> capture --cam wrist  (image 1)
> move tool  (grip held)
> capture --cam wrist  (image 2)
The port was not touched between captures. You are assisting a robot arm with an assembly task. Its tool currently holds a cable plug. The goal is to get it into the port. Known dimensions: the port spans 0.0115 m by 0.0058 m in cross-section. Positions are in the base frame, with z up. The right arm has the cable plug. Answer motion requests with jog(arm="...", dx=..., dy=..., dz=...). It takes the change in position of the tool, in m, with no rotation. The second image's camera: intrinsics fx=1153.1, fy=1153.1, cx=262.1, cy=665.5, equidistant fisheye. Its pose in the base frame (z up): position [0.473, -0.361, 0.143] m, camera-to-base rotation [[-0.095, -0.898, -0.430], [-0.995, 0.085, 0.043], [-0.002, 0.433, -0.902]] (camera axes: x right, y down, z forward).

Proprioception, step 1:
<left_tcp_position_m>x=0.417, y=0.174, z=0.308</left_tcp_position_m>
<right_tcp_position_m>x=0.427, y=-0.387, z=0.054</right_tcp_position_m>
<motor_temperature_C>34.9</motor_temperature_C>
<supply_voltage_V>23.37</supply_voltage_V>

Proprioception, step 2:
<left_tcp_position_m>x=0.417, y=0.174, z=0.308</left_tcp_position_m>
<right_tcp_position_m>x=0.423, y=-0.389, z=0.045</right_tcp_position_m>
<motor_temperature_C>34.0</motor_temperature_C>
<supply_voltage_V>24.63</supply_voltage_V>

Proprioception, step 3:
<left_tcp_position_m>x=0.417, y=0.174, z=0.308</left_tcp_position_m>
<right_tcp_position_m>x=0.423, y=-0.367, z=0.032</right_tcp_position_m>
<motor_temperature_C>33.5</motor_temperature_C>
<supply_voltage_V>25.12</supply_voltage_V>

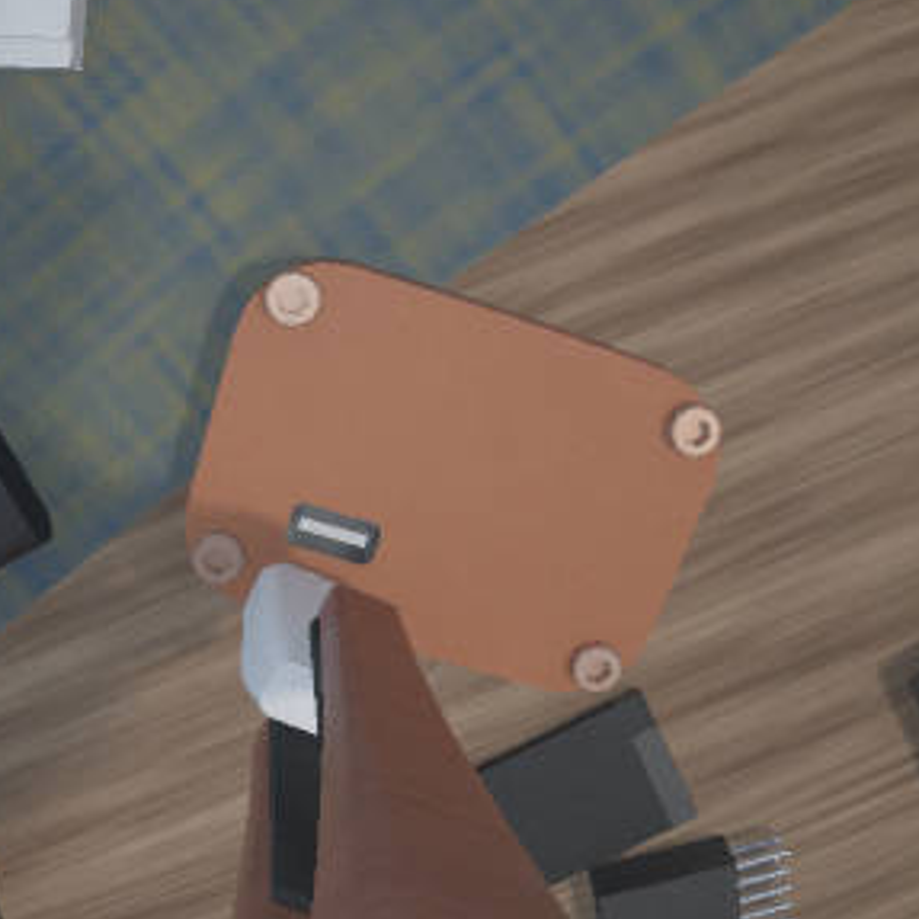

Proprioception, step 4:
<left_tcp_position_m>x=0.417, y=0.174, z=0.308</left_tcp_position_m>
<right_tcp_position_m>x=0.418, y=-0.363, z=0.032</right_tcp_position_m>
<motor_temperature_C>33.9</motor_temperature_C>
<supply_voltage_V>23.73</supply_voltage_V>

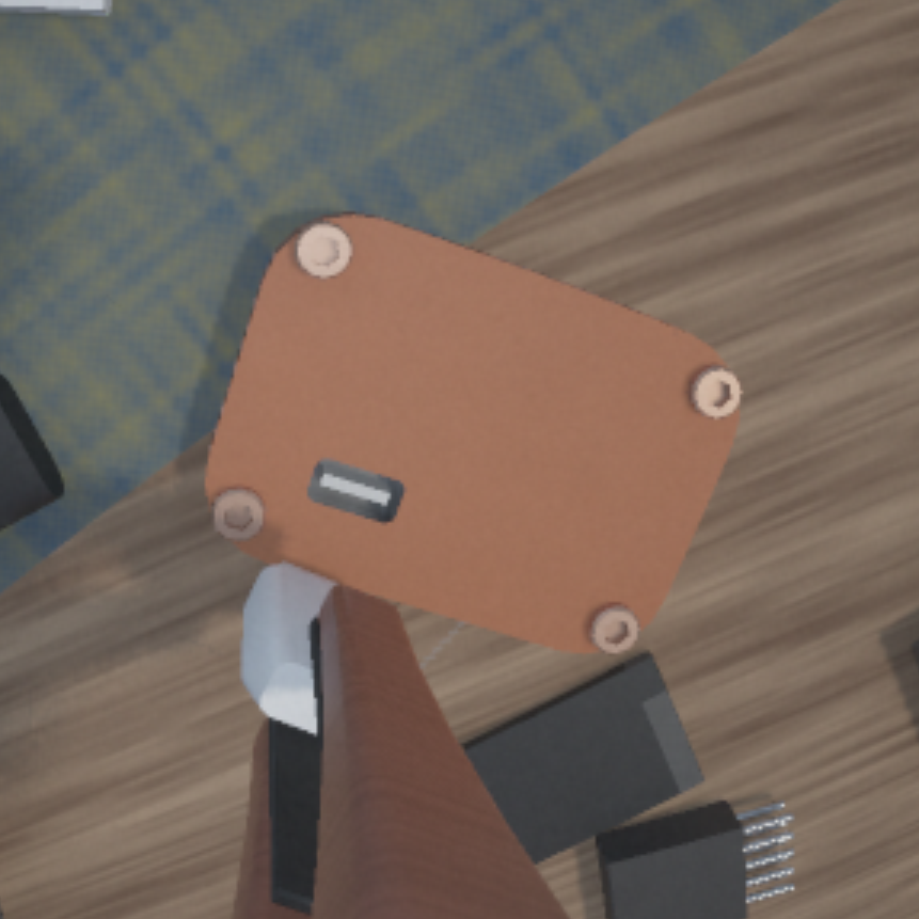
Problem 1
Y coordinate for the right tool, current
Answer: -0.363 m
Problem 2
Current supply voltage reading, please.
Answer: 23.73 V
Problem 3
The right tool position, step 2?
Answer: x=0.423, y=-0.389, z=0.045
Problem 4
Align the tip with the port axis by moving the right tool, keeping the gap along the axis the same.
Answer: jog(arm="right", dx=0.012, dy=-0.007, dz=0.000)
